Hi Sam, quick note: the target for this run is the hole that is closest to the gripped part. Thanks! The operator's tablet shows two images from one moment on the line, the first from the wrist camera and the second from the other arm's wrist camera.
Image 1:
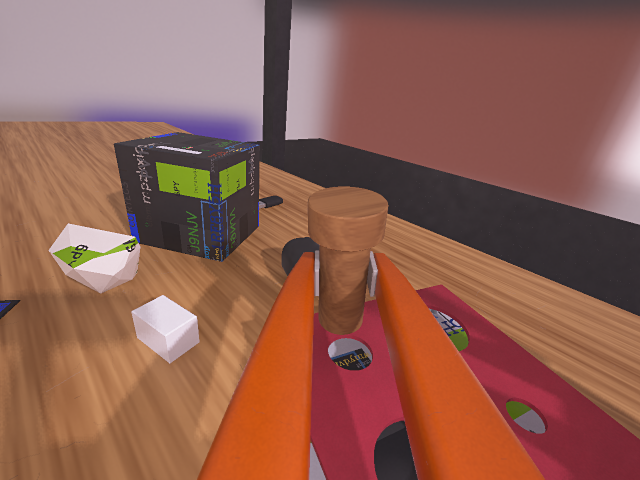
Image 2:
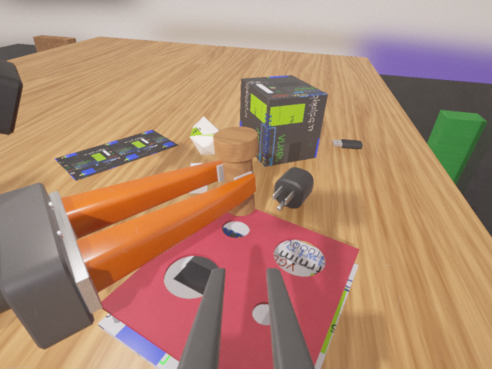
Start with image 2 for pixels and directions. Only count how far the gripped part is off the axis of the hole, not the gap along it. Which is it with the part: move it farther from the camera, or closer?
Move it closer to the camera, 10 mm.
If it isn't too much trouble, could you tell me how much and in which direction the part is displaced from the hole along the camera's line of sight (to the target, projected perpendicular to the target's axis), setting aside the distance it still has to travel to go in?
10 mm away from the camera
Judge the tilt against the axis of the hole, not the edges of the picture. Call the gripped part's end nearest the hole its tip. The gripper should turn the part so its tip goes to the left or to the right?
So the tip goes to the left.
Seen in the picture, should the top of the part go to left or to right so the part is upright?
right
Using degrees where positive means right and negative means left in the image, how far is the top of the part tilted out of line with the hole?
-6°
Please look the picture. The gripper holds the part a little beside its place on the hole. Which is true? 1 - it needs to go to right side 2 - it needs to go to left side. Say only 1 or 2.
2
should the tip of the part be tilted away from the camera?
yes
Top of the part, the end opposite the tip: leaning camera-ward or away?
Away
